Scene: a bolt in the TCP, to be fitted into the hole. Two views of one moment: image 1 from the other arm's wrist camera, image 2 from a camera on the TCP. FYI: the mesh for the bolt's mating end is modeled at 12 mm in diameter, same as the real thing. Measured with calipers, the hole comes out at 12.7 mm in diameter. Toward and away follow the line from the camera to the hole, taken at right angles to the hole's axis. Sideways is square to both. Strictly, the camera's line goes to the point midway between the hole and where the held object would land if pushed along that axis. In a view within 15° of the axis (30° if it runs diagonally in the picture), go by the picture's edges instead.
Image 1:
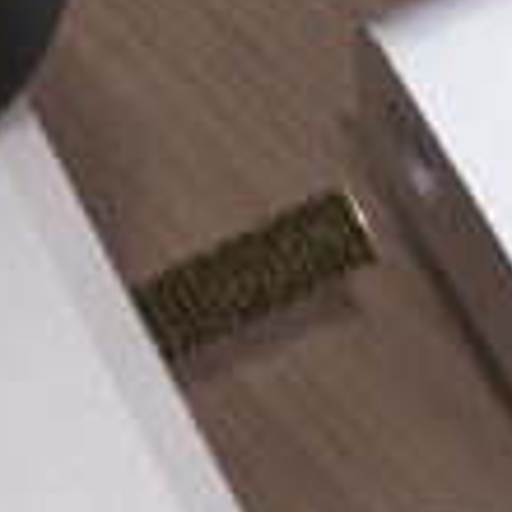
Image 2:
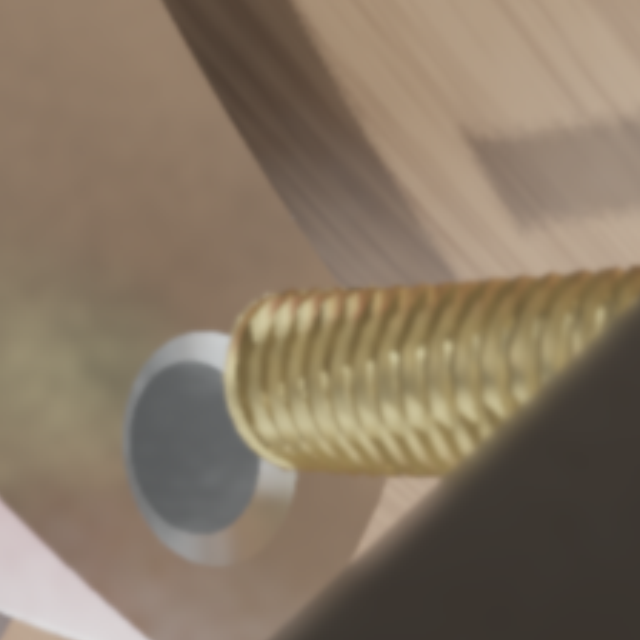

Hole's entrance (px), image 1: (412, 152)
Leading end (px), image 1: (359, 223)
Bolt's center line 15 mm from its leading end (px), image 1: (251, 275)
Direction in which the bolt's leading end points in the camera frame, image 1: [0.87, -0.45, 0.18]
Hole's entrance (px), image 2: (214, 449)
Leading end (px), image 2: (286, 380)
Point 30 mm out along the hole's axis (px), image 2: (548, 466)
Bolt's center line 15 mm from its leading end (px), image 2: (457, 380)
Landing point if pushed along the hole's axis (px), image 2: (197, 377)
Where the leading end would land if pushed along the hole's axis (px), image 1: (429, 190)
